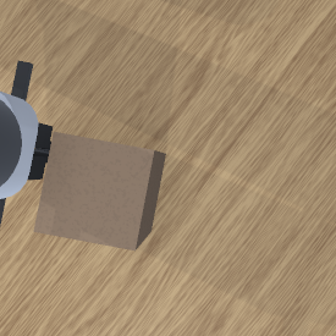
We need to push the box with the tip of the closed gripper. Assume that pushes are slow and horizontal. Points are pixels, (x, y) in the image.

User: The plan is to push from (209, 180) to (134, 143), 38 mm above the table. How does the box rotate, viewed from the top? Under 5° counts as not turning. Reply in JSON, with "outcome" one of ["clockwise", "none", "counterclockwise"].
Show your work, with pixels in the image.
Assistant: In the image, it goes mostly left.
The center of mass is at (108, 187).
The push's line passes above the center of mass.
Pushing left, above the center of mass, turns it counterclockwise.
Answer: {"outcome": "counterclockwise"}
